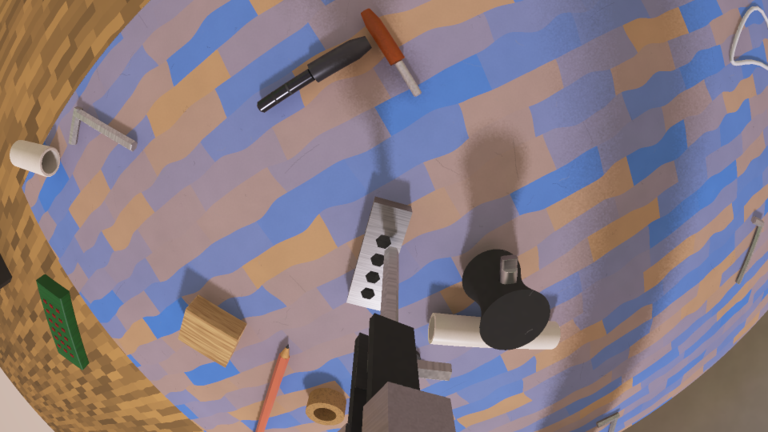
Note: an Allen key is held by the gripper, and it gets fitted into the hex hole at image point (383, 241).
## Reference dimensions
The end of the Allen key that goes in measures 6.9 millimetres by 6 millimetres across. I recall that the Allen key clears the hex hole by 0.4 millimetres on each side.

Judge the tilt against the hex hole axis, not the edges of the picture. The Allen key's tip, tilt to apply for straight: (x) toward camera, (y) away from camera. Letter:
y
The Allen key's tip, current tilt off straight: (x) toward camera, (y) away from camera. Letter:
x
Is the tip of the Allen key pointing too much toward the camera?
Yes
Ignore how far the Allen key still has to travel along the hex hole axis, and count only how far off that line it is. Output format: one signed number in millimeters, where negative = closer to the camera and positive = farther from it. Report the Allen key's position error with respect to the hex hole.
2
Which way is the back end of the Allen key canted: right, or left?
It's canted left.
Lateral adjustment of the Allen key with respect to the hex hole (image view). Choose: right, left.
Left
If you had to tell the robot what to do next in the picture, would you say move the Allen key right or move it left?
I'd say move it left.
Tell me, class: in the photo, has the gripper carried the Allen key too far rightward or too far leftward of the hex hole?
It has carried it too far rightward.
